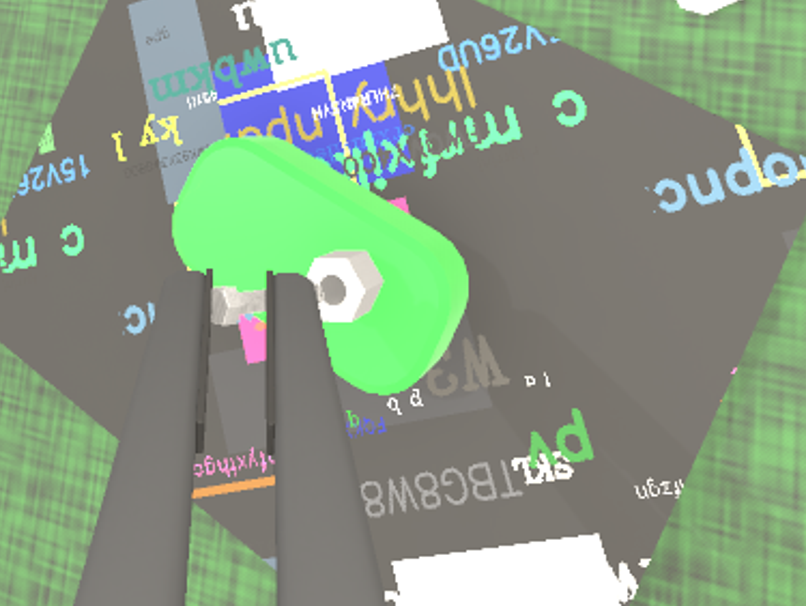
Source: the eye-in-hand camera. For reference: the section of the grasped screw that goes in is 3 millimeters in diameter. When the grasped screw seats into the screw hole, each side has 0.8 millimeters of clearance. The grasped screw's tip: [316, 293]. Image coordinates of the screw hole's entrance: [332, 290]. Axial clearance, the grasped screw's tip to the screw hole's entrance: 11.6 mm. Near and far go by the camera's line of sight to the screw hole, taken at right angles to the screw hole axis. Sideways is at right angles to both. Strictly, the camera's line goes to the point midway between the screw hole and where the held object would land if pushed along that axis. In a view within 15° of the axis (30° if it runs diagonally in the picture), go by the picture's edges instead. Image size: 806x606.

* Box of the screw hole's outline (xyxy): [319, 274, 346, 305]
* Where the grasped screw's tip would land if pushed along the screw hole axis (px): [341, 282]

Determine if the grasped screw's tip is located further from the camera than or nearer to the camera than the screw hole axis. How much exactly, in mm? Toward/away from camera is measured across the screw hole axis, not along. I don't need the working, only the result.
Nearer, 1.9 mm

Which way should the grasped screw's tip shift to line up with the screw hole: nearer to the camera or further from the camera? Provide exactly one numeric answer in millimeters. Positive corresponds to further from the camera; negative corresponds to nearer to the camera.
1.9

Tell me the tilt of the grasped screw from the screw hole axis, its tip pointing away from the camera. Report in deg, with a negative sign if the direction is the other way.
-24
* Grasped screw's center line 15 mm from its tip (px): [238, 303]

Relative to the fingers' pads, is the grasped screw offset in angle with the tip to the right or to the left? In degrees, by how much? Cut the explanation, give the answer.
Right, 51°
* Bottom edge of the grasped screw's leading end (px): [319, 304]
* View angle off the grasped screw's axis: 47°

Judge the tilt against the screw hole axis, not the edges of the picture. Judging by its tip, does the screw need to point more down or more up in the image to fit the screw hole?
up
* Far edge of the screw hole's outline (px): [320, 295]
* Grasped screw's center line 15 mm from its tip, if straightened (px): [279, 311]
